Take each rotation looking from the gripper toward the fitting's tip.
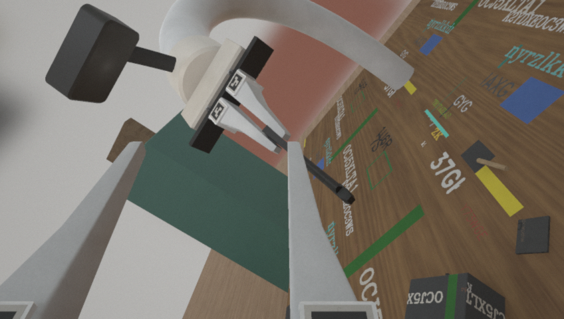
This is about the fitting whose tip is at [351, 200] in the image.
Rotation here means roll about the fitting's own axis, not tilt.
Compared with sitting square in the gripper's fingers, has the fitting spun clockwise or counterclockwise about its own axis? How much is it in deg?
counterclockwise, 12°
